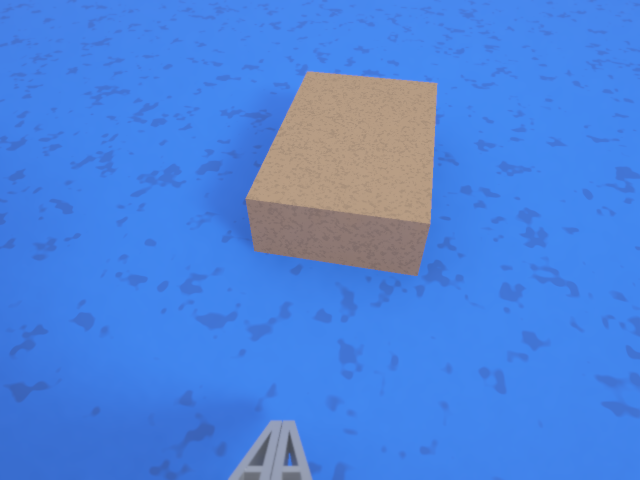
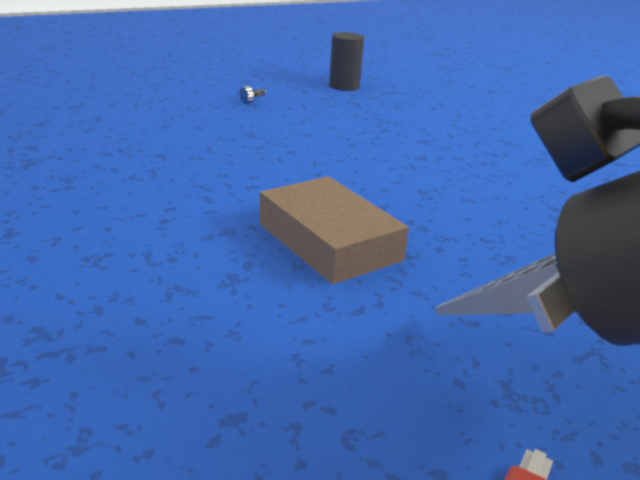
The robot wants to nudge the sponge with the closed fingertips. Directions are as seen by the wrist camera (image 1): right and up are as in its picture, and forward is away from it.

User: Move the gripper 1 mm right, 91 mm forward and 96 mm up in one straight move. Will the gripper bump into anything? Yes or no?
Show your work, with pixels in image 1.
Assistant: Path of the gripper's tip: (282, 428) to (302, 134)
Height above the table: 11 mm to 11 mm
After 64 mm, a finger hits the sponge at (303, 235).
Answer: Yes
